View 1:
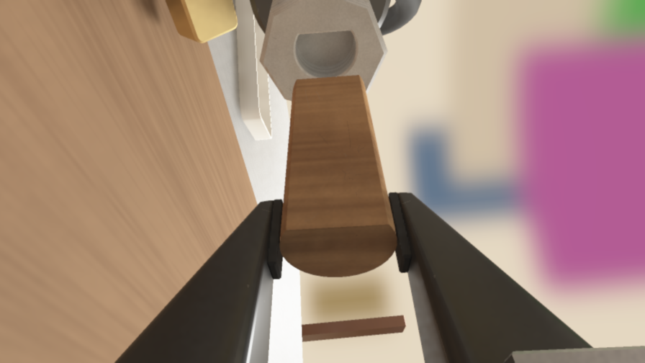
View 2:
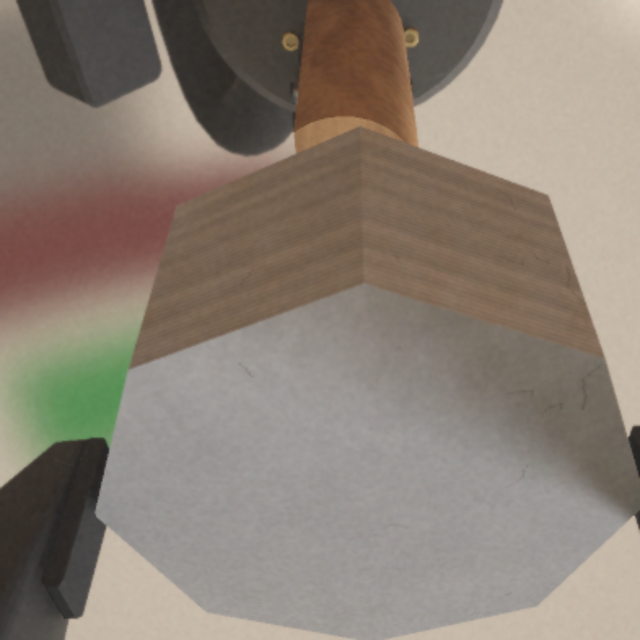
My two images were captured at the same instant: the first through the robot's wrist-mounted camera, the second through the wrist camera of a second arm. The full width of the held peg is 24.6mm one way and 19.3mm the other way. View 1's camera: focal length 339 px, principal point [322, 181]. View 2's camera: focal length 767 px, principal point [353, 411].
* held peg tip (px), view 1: [329, 96]
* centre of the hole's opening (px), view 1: [325, 51]
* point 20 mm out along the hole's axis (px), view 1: [327, 74]
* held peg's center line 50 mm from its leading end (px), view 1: [336, 210]
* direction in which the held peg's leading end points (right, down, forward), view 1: [-0.02, -0.71, 0.71]
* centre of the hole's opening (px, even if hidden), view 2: [342, 340]
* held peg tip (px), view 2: [344, 193]
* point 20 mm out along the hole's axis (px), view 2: [343, 248]
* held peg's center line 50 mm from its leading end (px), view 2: [345, 62]
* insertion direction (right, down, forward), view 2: [0.00, 0.72, -0.70]
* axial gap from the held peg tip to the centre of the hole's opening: 34.9 mm
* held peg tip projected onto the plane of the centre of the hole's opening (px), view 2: [343, 341]
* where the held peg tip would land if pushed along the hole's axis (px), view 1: [326, 51]
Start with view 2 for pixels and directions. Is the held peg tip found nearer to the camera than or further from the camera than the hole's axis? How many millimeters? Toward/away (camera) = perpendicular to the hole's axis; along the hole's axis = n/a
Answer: further, 0.1 mm
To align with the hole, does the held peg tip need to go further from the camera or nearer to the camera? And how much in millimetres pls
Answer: nearer, 0.1 mm
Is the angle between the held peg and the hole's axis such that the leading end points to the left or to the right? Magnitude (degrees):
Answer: 0°
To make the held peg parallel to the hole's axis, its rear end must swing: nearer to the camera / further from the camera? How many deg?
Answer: 0°
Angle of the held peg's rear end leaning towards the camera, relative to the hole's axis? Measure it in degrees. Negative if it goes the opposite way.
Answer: 0
